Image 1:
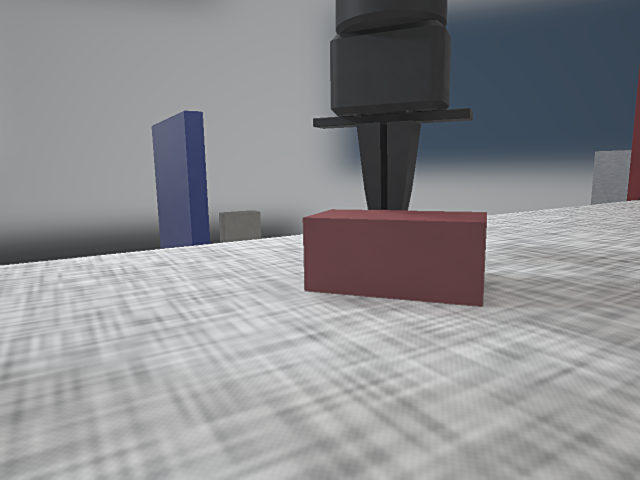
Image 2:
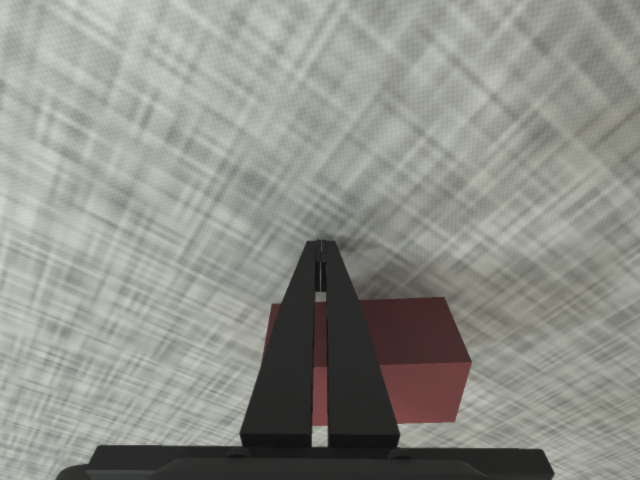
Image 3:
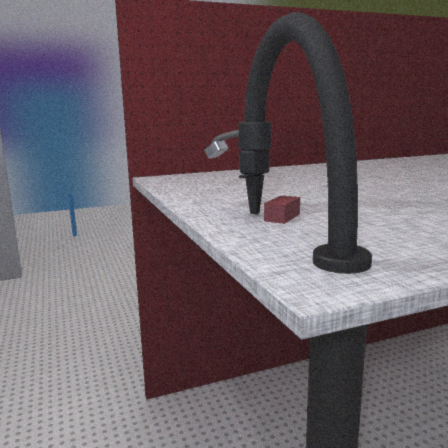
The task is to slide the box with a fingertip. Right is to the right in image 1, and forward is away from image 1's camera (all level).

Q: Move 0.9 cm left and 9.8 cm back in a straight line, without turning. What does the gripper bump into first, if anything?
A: The box
